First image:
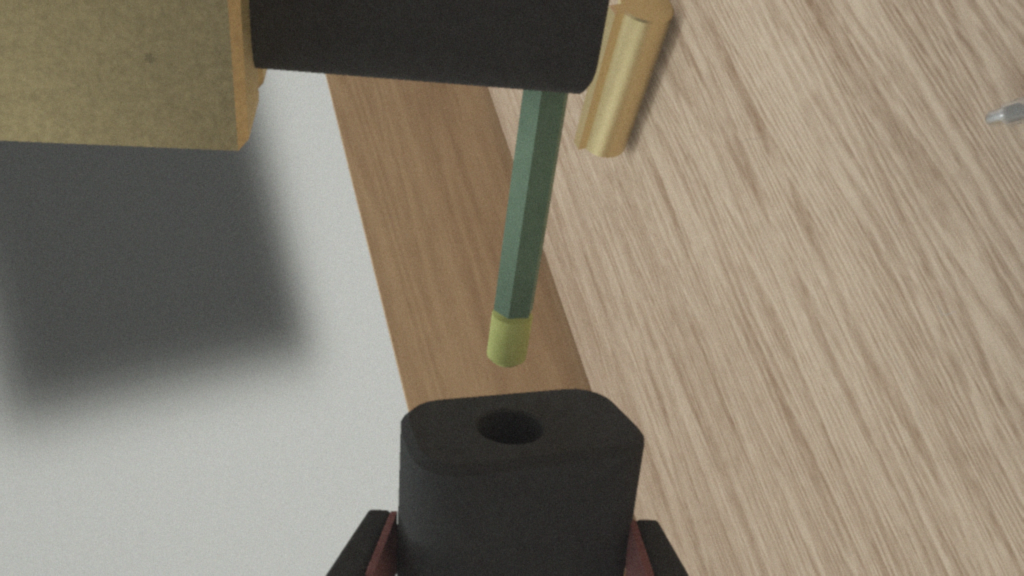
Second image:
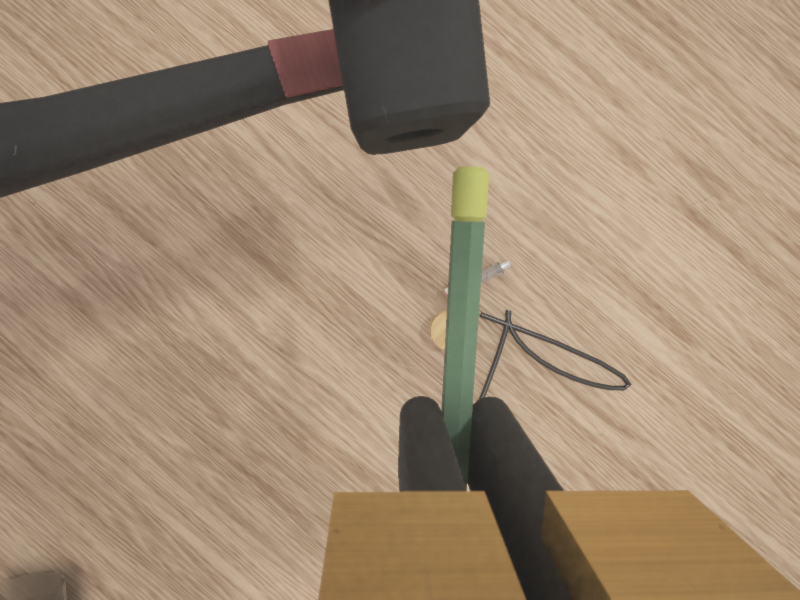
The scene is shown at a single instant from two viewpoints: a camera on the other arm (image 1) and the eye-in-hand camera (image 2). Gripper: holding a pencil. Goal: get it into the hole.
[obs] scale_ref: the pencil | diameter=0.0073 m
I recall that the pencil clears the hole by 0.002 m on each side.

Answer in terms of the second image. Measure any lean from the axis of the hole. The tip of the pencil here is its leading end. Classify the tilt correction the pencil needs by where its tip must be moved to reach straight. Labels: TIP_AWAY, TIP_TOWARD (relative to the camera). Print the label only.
TIP_TOWARD
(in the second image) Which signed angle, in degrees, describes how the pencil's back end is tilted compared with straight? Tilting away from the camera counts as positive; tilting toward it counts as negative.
-2°
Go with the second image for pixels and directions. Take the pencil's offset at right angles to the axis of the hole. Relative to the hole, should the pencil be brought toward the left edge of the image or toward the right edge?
It should be brought toward the left edge.
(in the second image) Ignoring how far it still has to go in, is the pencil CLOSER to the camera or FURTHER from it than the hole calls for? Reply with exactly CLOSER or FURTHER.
FURTHER
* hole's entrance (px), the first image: (510, 425)
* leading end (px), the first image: (505, 359)
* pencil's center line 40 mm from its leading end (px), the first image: (537, 148)
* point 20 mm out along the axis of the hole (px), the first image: (519, 316)
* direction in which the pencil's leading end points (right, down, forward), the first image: [-0.13, 0.88, 0.46]
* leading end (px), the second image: (471, 167)
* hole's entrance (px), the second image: (413, 136)
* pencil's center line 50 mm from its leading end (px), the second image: (457, 397)
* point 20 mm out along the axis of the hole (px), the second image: (428, 238)
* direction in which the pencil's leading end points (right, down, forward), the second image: [0.03, -0.98, -0.20]
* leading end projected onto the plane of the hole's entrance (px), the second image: (466, 128)
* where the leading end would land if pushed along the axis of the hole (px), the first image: (502, 395)
